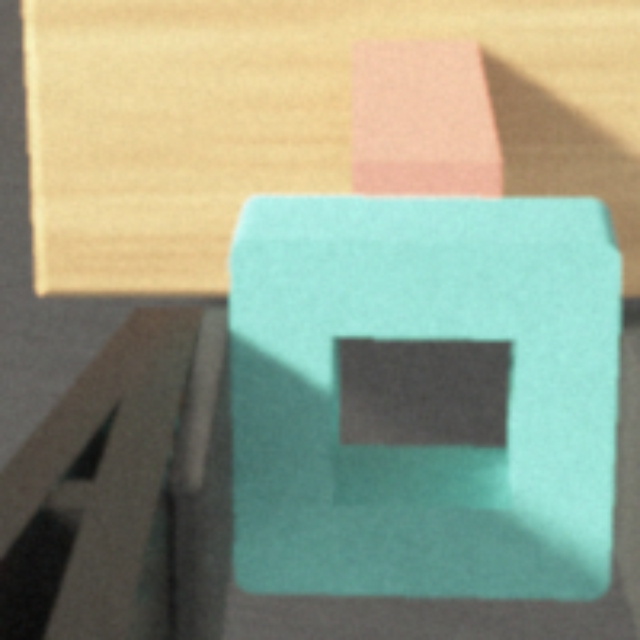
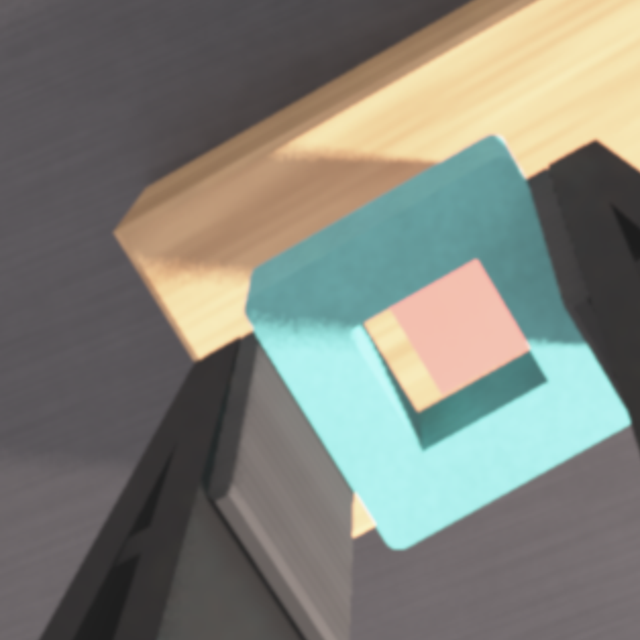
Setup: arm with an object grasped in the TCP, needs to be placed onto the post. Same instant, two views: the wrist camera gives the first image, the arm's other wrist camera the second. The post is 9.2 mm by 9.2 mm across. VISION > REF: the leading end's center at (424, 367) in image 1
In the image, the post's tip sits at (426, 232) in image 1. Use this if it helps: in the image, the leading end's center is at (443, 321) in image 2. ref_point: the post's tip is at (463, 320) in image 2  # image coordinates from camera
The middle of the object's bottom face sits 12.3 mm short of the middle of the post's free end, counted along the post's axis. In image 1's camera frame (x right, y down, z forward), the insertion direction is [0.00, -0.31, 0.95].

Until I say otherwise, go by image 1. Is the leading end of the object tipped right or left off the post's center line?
Right
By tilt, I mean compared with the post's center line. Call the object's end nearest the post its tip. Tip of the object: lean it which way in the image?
Left
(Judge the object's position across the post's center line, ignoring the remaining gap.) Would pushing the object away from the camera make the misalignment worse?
Yes
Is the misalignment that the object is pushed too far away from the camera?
Yes
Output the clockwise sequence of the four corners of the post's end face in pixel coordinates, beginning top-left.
(352, 162), (501, 162), (498, 301), (352, 301)
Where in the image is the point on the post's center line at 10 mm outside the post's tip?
(431, 289)
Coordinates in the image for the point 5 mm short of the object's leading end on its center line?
(423, 399)
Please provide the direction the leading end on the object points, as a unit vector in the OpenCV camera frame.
[0.04, -0.29, 0.96]
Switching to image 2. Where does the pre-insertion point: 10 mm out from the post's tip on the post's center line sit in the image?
(464, 359)
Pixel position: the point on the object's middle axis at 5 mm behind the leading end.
(446, 342)
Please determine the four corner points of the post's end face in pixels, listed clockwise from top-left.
(383, 299), (485, 243), (542, 341), (442, 395)
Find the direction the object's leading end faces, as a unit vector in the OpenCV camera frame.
[-0.02, -0.19, 0.98]
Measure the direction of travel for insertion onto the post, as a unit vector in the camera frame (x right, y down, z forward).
[0.03, -0.19, 0.98]
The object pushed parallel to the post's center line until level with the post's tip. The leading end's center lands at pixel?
(443, 276)
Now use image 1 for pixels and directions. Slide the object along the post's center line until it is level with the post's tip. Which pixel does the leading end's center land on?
(418, 291)
